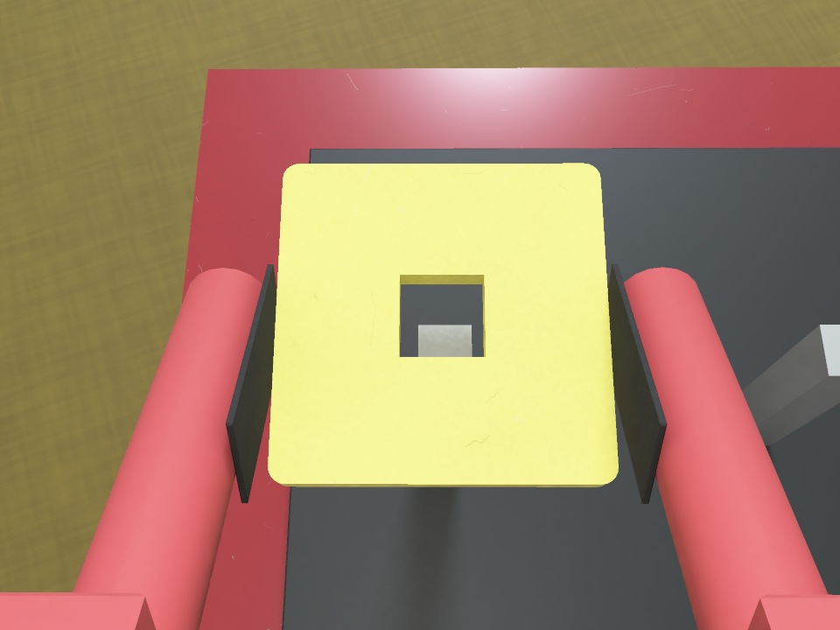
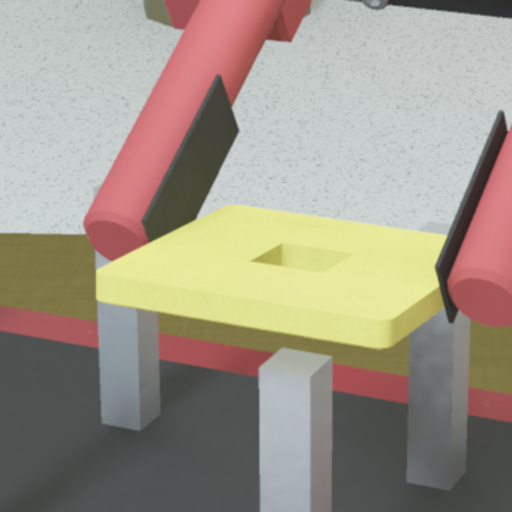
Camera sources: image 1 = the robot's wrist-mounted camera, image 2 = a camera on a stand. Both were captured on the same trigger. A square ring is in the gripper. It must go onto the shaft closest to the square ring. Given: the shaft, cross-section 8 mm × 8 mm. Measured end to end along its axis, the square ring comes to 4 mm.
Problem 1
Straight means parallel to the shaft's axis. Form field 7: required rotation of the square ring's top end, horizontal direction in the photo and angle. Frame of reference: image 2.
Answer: Left, 2°
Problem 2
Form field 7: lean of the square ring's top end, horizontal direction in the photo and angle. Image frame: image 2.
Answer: Right, 2°
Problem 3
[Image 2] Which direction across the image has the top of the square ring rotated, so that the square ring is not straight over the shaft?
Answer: Right
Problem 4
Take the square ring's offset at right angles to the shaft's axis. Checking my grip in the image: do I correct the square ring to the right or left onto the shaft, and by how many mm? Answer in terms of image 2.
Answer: Left, 0.7 mm
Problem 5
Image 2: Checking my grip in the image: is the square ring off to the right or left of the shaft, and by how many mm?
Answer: Right, 0.7 mm
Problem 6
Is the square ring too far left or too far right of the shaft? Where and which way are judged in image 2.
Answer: right
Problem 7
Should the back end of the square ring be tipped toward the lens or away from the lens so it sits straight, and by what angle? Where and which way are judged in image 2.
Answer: Toward the lens, 5°
